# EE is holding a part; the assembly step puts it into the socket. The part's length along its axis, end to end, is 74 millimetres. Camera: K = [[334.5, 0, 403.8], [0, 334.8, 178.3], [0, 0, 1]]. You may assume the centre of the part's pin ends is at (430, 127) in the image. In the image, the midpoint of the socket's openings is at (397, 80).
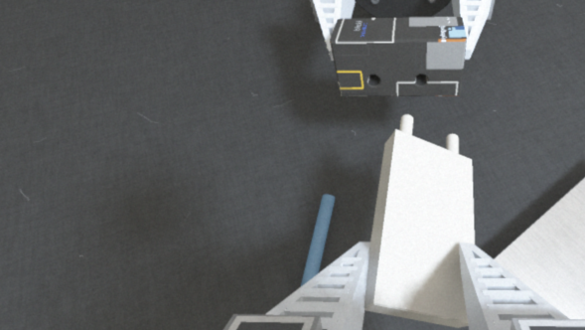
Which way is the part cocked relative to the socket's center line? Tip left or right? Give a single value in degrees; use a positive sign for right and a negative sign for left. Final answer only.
4
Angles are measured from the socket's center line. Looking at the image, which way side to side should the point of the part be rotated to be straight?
Left
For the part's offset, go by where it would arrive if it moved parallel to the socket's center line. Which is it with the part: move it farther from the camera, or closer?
Move it closer to the camera, 6.3 mm.
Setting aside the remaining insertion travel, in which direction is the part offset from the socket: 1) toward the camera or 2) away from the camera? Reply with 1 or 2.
2
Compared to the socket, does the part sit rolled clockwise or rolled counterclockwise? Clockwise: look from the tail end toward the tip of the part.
clockwise
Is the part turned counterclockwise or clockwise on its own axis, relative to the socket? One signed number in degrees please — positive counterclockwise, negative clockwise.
-29
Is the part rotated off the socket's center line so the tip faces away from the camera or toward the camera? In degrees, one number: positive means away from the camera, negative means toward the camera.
-9
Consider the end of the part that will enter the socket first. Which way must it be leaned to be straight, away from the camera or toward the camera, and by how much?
Away from the camera, 9°
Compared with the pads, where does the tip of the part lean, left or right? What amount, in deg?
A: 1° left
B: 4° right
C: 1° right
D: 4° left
B
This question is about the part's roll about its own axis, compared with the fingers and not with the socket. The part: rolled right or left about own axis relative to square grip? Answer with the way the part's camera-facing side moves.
right
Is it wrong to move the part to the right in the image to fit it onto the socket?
Yes
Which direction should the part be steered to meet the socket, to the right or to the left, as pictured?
It should be steered to the left.
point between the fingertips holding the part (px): (415, 249)
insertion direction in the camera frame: [0.02, -0.74, 0.67]
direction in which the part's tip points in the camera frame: [0.08, -0.84, 0.54]
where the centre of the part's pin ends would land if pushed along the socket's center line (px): (428, 92)
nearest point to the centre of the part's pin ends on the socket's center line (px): (395, 115)
